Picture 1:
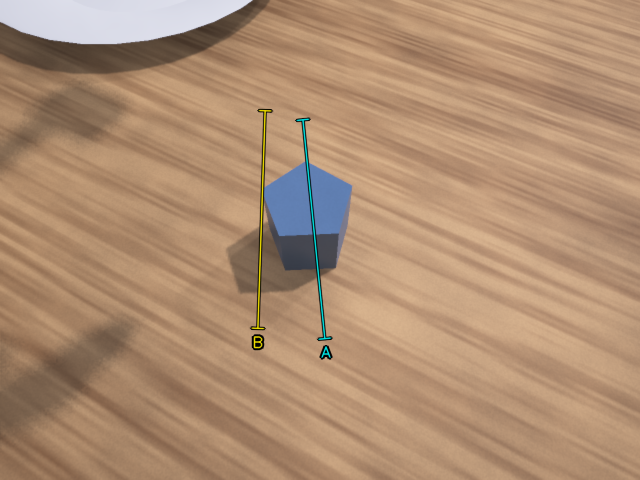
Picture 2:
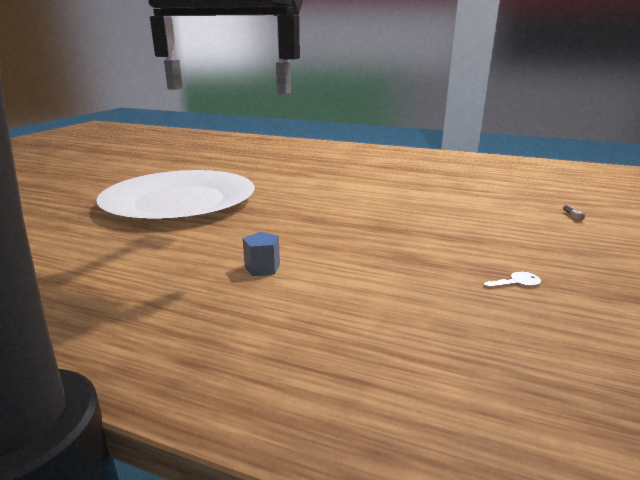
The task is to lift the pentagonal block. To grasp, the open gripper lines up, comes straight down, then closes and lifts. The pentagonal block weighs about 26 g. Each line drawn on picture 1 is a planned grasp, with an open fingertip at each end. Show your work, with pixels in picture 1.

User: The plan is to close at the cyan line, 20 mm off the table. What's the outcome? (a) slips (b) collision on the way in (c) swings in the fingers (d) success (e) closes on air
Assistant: Open fingertips: (302, 119) and (324, 338)
Way in: clear.
The fingers overlap it by 13 mm from their tips.
Width at the pads: 34 mm
Once gripped, the pads press on it head-on.
Weight: about 26 g
Center of mass: (308, 220), 2 mm horizontally from the middle of where it's gripped
The pads can hold that.
Answer: d
